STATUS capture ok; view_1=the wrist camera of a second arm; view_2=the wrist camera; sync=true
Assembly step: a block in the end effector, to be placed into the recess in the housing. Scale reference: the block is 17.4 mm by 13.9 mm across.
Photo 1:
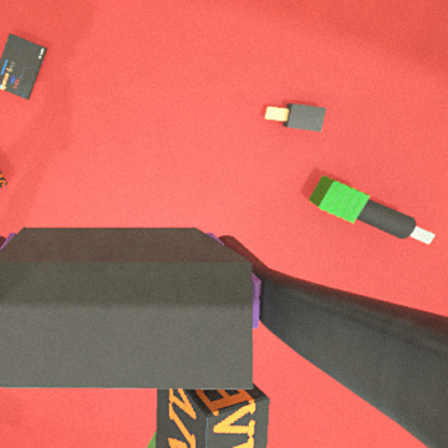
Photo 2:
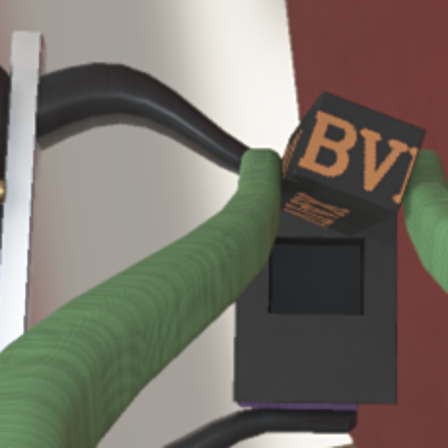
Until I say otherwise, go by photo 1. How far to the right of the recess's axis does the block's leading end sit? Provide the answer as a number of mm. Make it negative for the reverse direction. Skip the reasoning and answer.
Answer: 16
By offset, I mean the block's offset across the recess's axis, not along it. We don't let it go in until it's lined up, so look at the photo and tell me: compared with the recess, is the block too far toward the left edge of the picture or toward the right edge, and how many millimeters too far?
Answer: Toward the right edge, 16 mm
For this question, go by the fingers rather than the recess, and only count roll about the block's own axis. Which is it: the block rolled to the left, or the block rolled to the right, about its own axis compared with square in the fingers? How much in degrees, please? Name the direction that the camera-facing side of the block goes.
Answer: 19° right
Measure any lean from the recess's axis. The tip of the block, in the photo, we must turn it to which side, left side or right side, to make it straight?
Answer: left
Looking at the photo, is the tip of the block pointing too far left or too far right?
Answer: It's pointing too far right.
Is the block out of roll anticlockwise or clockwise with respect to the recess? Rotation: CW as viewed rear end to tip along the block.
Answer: clockwise
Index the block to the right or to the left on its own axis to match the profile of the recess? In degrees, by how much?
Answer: 19° left
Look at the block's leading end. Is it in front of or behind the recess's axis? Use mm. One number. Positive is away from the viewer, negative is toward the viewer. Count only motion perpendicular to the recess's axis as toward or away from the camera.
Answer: 4
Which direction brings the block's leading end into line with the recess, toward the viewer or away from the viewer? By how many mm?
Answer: 4 mm toward
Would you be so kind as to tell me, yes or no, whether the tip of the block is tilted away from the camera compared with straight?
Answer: No
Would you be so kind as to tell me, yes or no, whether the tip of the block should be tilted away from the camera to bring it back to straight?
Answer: Yes
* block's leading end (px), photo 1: [209, 373]
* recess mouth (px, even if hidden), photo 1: [128, 342]
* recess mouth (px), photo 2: [316, 275]
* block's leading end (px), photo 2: [320, 186]
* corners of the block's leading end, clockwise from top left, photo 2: [289, 136], [374, 168], [350, 236], [264, 204]
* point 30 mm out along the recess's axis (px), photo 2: [318, 264]
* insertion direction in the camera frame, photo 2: [0.01, 0.15, 0.99]
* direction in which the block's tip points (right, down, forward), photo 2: [-0.13, 0.14, 0.98]
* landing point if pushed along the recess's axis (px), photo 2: [319, 190]
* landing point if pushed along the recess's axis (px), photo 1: [209, 341]
